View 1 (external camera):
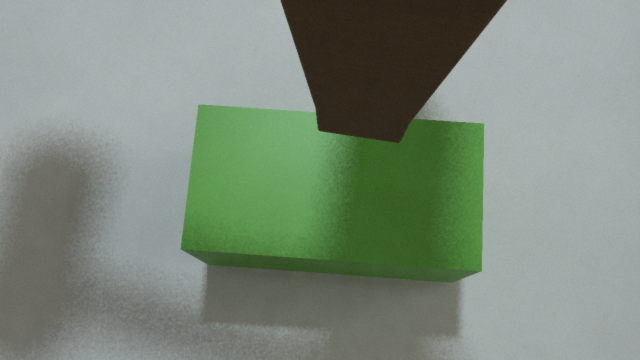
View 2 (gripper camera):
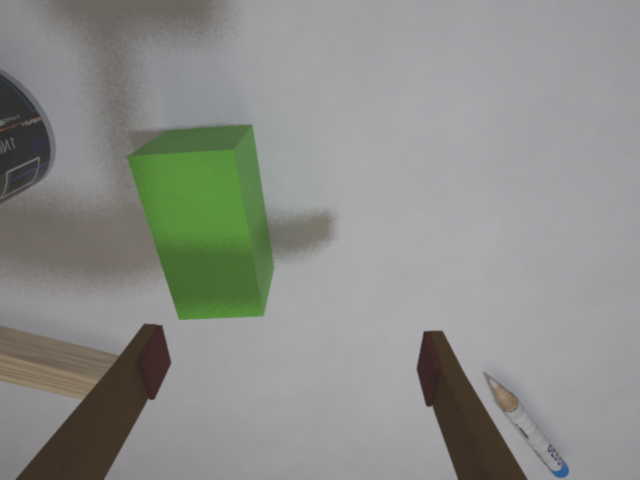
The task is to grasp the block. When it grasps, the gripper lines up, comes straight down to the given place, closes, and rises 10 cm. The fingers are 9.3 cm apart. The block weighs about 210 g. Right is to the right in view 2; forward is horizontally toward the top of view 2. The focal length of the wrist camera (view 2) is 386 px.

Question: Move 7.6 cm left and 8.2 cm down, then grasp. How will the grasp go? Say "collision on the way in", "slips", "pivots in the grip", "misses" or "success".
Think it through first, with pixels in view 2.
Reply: Open fingertips: (85, 235) and (251, 239)
Their height above the table: 3.2 cm
Way in: a finger hits the block at (245, 240).
Answer: collision on the way in

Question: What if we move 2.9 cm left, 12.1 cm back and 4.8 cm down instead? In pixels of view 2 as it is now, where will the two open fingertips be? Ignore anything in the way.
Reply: (186, 430) and (333, 434)

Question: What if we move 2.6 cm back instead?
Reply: (179, 391) and (411, 396)
